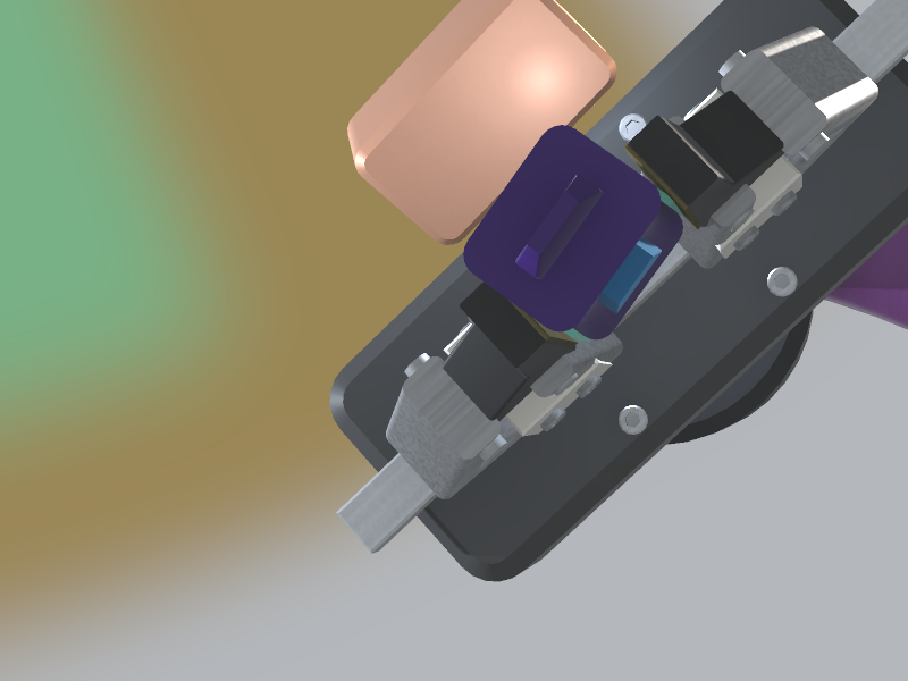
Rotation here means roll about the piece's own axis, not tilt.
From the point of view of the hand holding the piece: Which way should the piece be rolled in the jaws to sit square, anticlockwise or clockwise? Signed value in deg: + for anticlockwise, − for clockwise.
10.8
